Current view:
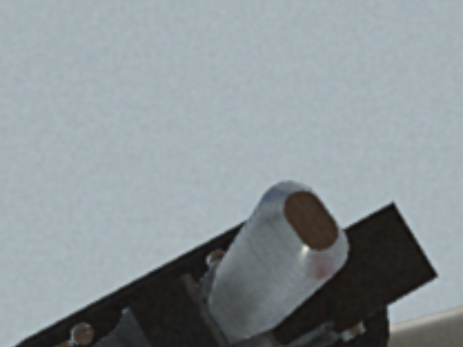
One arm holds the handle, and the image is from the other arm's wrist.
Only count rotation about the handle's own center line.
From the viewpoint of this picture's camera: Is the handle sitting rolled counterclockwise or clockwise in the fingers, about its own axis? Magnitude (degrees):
Counterclockwise, 6°

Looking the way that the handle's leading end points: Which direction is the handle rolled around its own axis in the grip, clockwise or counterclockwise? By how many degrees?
Clockwise, 6°

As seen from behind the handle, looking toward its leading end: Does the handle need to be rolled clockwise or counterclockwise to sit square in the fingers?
Counterclockwise

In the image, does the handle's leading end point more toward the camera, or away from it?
Toward
